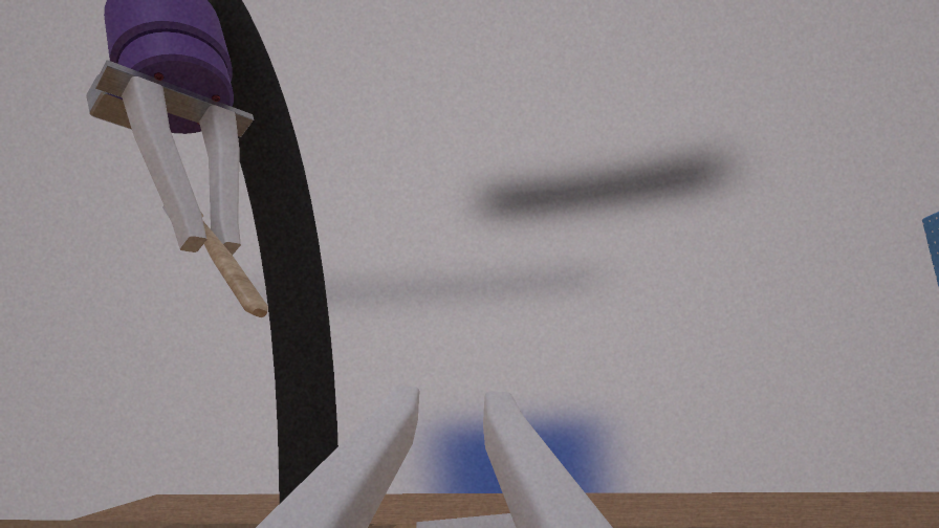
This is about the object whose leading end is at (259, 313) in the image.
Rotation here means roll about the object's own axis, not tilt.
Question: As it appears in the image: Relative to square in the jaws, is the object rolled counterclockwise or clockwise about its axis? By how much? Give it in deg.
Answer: 16° clockwise
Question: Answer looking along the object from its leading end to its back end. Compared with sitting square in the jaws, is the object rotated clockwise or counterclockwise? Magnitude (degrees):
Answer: 16° clockwise
